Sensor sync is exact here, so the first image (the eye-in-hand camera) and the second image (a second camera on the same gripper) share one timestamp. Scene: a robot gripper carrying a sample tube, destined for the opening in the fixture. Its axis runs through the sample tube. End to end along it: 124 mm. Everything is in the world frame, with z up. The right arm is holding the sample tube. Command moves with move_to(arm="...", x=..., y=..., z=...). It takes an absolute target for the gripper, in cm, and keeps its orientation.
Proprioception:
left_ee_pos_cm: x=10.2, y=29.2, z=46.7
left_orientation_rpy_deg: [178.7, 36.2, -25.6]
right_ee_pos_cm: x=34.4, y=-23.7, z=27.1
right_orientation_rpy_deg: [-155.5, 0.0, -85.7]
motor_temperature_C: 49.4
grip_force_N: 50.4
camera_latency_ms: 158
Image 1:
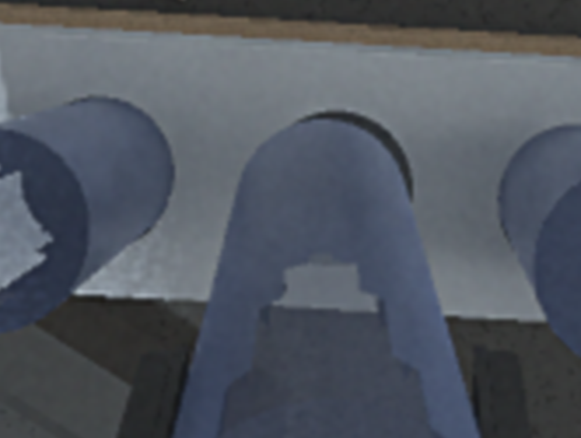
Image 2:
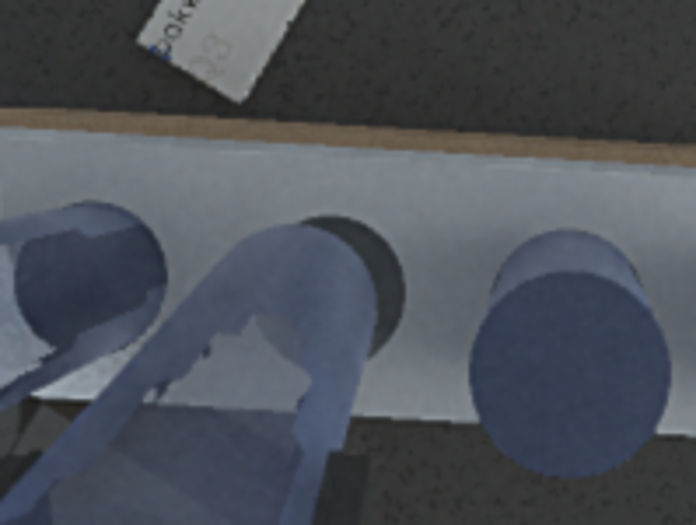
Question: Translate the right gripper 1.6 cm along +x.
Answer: move_to(arm="right", x=36.0, y=-23.7, z=27.1)
